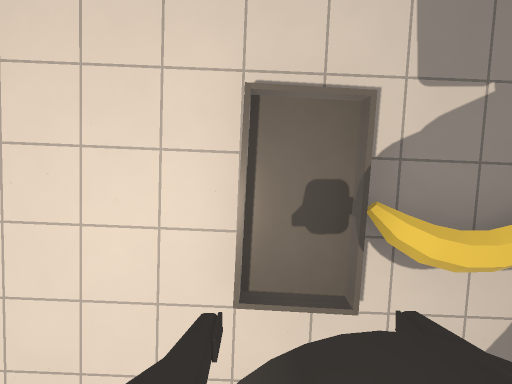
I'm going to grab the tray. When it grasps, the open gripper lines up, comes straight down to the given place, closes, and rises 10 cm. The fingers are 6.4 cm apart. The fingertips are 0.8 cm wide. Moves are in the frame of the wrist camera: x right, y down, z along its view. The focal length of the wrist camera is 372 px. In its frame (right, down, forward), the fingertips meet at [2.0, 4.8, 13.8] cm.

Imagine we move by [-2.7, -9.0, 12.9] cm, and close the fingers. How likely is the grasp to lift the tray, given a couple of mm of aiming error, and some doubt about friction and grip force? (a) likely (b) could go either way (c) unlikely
a

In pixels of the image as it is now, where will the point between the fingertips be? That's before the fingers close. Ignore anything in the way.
[245, 133]
